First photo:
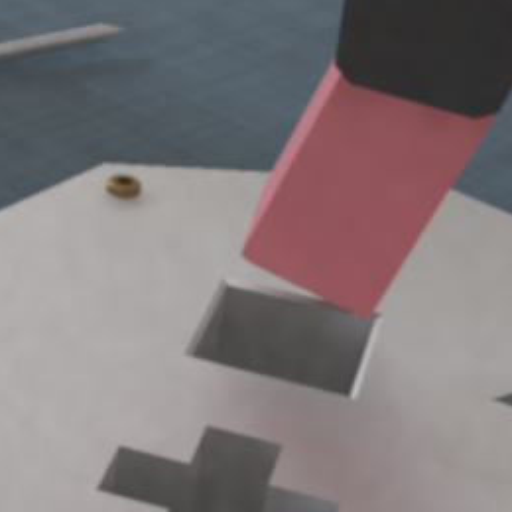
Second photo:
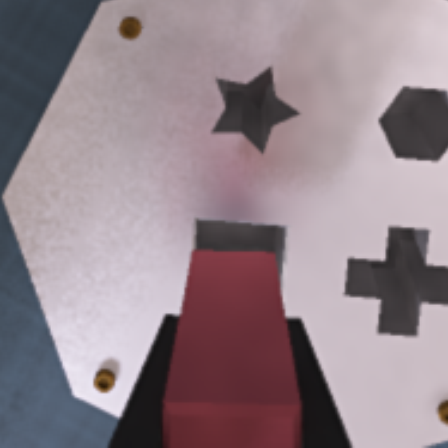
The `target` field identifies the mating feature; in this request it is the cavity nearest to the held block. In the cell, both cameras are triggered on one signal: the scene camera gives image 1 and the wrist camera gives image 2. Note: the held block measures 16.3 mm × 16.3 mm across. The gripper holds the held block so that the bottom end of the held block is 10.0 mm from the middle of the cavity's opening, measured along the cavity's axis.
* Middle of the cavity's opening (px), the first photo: (286, 334)
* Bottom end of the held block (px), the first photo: (310, 259)
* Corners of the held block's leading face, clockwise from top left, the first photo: (263, 204), (371, 258), (359, 317), (245, 260)
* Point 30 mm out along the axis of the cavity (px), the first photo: (329, 105)
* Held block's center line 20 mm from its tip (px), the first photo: (390, 121)
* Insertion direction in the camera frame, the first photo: [-0.12, 0.86, 0.50]
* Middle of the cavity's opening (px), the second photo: (238, 266)
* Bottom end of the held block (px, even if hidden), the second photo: (232, 295)
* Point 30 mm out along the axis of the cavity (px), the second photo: (237, 384)
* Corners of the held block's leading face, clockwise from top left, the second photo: (196, 254), (269, 255), (269, 337), (194, 335)
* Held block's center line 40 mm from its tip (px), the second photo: (231, 407)
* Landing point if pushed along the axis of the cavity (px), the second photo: (233, 262)
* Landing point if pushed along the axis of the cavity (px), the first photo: (296, 331)
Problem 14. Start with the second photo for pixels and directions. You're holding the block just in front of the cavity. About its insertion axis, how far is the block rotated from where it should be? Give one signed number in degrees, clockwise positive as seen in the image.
-4°
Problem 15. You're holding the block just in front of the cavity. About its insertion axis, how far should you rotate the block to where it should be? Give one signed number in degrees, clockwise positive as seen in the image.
+4°
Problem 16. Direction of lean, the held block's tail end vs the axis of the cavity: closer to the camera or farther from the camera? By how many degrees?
Closer, 17°
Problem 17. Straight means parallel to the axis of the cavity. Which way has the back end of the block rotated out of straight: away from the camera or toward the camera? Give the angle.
Toward the camera, 17°
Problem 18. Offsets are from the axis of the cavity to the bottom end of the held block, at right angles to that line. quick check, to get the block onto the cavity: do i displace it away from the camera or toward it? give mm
away from the camera, 1.0 mm
